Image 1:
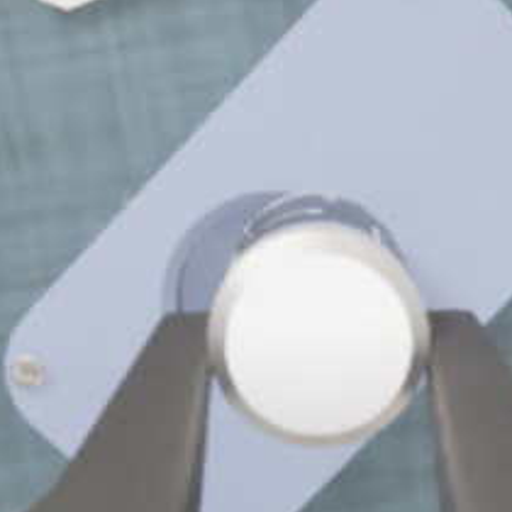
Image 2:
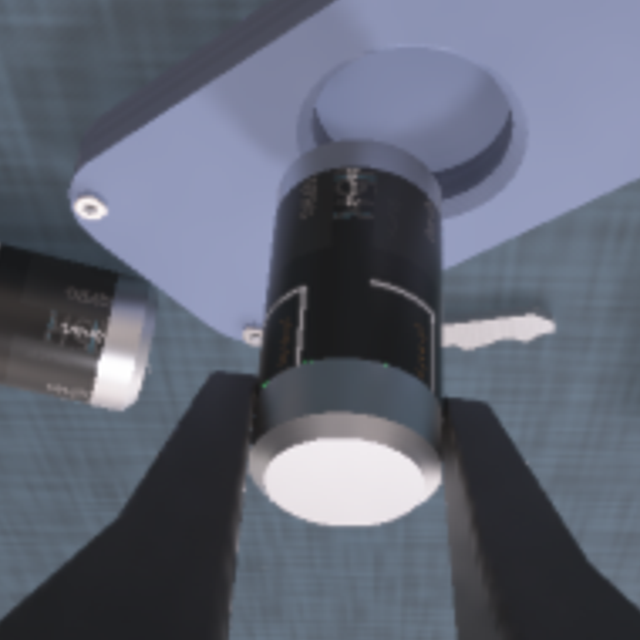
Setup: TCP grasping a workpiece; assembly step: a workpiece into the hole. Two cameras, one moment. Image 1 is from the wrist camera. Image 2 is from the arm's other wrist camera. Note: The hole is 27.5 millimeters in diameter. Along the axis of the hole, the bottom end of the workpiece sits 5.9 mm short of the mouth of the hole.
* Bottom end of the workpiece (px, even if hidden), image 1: (317, 273)
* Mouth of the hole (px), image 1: (274, 304)
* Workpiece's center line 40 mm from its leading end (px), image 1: (318, 331)
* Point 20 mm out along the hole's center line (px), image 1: (269, 329)
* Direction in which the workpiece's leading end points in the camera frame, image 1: [-0.02, -0.25, 0.97]
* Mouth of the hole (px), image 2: (411, 140)
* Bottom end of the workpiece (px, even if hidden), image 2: (360, 193)
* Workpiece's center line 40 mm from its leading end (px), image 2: (347, 431)
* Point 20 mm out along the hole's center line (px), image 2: (409, 249)
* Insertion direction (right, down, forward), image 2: [0.04, -0.84, 0.54]
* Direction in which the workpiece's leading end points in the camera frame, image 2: [0.03, -0.83, 0.55]
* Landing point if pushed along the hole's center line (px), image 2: (362, 163)
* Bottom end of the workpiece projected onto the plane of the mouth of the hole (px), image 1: (317, 267)
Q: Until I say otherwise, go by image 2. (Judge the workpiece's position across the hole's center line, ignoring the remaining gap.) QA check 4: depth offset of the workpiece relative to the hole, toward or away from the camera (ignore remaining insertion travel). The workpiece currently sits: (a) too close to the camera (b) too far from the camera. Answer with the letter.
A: b
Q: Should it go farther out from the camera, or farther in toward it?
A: Farther in toward the camera, 4.4 mm.
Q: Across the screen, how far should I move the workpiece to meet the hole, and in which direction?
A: 6.7 mm to the right
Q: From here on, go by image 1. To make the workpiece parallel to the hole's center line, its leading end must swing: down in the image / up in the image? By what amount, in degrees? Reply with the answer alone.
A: Down, 1 degree
